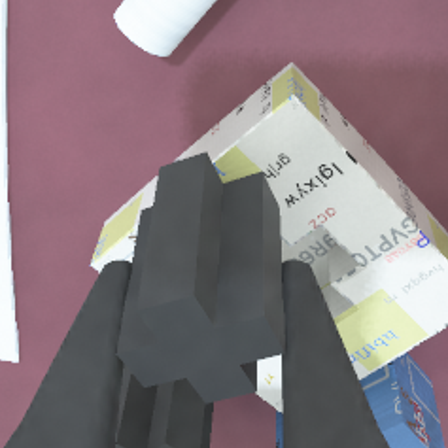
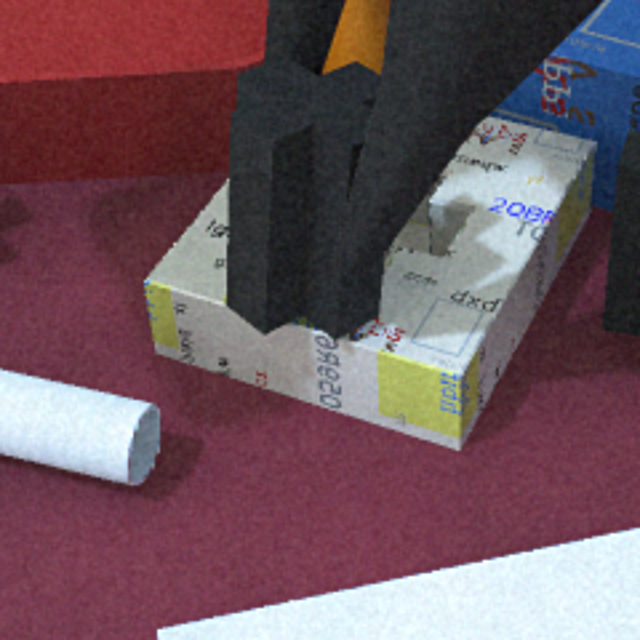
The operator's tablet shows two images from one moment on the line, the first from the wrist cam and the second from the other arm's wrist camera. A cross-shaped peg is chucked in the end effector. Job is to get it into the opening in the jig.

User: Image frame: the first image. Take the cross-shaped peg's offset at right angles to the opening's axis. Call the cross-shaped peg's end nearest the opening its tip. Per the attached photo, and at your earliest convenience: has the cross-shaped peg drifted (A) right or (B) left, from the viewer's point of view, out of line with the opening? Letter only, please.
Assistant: B
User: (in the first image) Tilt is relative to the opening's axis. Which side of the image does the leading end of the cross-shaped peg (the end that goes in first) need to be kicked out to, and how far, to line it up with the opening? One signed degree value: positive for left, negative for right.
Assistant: -2°
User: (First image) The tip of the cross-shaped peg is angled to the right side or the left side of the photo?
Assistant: It is angled to the left side.
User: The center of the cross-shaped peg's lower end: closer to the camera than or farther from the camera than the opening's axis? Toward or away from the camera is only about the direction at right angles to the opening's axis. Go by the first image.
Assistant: Closer
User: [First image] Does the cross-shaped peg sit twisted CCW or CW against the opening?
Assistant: It sits twisted 22° CW.
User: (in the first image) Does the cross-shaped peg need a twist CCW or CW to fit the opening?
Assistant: It needs a 22° twist CCW.
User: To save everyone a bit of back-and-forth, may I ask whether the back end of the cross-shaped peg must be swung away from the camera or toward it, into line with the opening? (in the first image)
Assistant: Toward
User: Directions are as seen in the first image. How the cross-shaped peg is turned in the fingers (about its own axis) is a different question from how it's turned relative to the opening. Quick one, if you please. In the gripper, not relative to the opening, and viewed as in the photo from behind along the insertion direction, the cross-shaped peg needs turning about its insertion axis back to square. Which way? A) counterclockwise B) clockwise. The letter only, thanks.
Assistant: B
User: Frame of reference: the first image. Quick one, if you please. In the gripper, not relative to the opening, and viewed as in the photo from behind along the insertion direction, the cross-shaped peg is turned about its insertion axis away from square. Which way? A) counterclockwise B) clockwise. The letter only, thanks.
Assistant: A
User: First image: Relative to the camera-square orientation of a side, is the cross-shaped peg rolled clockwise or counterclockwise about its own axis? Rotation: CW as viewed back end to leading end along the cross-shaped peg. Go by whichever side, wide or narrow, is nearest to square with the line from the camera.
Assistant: Counterclockwise
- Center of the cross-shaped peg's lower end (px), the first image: (210, 208)
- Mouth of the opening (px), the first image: (287, 285)
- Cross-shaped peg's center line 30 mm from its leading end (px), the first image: (202, 320)
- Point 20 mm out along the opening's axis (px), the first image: (288, 347)
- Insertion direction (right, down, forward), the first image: [0.00, -0.61, 0.80]
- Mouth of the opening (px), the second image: (380, 210)
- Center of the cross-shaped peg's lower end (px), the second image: (304, 289)
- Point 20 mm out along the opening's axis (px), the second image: (377, 120)
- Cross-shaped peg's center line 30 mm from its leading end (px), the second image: (313, 139)
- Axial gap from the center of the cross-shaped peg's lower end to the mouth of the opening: 1.9 mm
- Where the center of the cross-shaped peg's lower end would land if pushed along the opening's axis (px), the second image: (304, 298)
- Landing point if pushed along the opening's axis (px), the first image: (210, 203)
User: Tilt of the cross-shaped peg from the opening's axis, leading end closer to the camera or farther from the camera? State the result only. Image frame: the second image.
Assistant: Closer
